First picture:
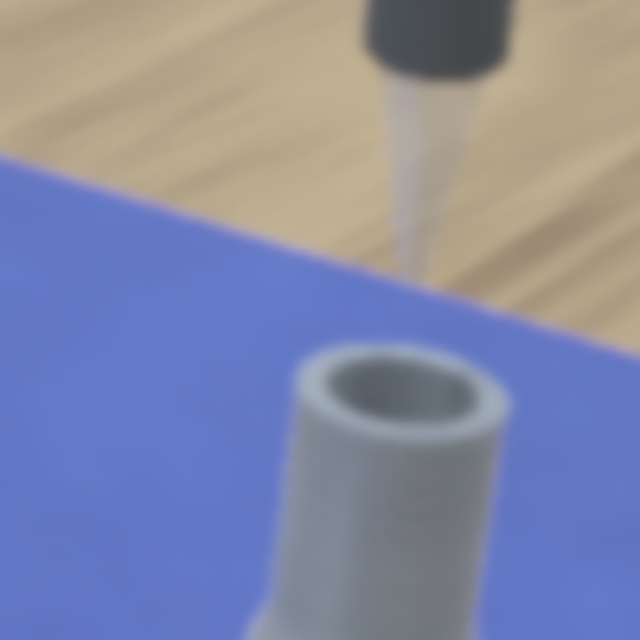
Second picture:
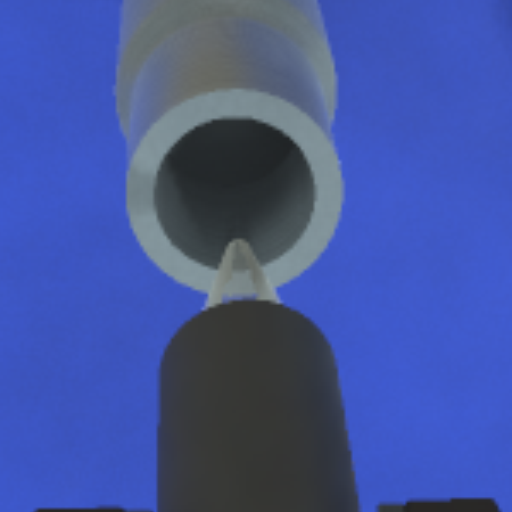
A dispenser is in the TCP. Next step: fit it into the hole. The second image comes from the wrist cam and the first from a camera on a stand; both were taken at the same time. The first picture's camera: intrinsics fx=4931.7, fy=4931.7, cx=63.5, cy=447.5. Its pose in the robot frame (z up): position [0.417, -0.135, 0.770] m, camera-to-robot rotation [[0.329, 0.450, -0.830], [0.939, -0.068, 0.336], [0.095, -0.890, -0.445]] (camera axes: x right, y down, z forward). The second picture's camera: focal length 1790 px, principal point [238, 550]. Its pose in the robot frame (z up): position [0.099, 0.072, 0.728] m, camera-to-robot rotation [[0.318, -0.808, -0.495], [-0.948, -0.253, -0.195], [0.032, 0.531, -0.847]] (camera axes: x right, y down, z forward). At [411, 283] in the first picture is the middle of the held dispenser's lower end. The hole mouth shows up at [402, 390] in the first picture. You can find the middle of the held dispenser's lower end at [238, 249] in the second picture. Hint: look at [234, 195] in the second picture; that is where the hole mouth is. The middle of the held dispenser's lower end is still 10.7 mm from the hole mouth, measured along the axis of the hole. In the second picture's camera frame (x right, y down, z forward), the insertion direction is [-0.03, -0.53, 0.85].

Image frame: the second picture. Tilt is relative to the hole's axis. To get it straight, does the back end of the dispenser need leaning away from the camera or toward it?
Toward the camera

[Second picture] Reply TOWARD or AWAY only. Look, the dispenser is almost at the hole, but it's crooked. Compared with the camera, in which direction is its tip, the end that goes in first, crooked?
TOWARD

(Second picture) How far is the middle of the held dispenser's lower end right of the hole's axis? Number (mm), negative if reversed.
0

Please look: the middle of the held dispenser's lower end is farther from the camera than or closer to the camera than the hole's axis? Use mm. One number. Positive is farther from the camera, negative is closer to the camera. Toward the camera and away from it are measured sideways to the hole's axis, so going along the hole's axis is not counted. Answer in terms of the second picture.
1

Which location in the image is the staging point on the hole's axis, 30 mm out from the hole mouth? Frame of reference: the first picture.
[444, 93]

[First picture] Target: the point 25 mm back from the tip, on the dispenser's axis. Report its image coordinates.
[437, 27]

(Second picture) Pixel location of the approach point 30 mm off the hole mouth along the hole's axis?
[246, 337]

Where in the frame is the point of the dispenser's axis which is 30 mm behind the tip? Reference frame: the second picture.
[251, 428]

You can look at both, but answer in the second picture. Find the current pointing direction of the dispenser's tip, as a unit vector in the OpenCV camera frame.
[-0.03, -0.57, 0.82]

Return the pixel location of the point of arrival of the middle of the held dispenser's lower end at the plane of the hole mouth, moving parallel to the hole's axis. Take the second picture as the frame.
[234, 204]

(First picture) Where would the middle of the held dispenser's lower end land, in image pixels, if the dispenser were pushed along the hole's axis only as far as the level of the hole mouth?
[397, 387]

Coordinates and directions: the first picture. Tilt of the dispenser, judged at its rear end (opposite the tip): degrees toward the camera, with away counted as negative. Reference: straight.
-2°

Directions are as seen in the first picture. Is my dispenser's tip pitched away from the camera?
No.
